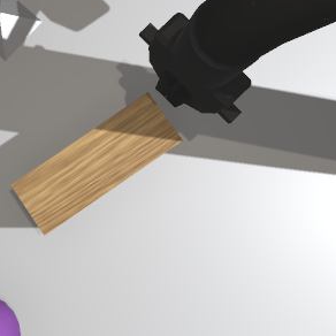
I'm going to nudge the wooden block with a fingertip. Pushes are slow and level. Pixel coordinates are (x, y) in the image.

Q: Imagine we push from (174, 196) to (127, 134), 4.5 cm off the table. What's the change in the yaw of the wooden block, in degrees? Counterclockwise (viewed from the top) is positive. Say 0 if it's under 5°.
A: 34

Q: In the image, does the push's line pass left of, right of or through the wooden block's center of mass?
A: Right of it

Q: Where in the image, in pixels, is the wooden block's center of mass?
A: (94, 165)

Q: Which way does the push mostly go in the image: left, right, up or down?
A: up
